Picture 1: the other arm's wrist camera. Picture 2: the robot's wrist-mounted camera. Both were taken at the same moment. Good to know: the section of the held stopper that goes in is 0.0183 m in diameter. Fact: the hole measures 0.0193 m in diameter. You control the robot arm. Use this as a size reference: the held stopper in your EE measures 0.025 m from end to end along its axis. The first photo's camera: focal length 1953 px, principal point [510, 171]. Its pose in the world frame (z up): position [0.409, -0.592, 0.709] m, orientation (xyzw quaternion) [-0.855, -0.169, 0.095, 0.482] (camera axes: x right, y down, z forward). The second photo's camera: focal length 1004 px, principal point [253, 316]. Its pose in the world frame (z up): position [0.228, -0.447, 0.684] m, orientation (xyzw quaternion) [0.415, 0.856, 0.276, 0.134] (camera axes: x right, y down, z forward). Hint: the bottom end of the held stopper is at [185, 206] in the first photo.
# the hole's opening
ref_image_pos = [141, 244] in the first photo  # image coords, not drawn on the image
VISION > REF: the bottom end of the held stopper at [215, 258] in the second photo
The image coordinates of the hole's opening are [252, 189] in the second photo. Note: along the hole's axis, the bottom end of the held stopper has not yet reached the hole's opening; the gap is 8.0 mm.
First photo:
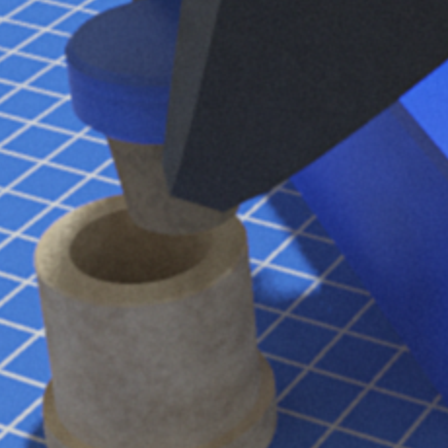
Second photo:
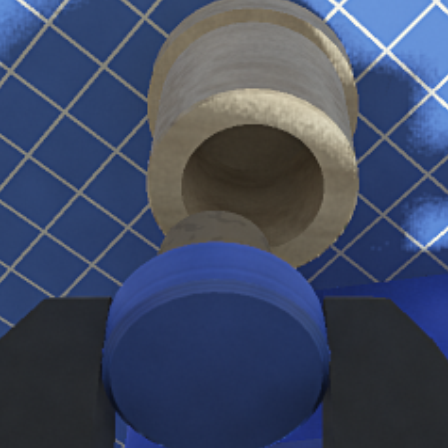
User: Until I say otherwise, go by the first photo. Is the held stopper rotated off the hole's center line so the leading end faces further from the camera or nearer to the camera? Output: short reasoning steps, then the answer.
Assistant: If it were straight, the held stopper would be seen about 58° from end-on
It's seen about 60° from end-on
Its tail end leans 60 - 58 = 2° further from the camera, so its leading end points nearer to the camera
Answer: Nearer
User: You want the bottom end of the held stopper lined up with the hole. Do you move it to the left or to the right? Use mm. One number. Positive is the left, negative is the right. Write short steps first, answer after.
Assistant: Leading end at [185, 206], hole at [141, 244]
Gap along the axis ≈ 8.0 mm
Pushed straight in, it lands at [190, 256]
Its miss has a component of 47.1 px to the right
Scale that way ≈ 7.56 px/mm
Offset = 47.1 / 7.56 = 6.2 mm
Answer: 6.2
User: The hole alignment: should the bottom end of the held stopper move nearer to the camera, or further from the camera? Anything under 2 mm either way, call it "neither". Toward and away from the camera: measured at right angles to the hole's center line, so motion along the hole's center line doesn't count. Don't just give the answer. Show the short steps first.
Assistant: The first photo: leading end at [185, 206], hole at [141, 244]
The second photo: leading end at [215, 258], hole at [252, 189]
Let g be the gap along the axis, d the offset away from the first photo's camera, and s the offset to the right in the first photo
s ≈ 6.2 mm
In the first photo it looks 4.3 mm out along the axis: 0.84 g + 0.54 d - 0.01 s = 4.3
In the second photo it looks -4.9 mm across the axis (right is positive): 1.0 d - 0.07 s = -4.9
Solving: g = 8.1 mm, d = -4.5 mm
Answer: Further
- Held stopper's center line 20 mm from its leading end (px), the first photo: [171, 69]
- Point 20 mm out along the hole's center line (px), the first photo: [126, 115]
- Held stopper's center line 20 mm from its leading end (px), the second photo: [216, 352]
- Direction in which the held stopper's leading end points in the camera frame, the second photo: [-0.04, -0.59, 0.81]
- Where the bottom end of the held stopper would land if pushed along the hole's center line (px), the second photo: [216, 227]
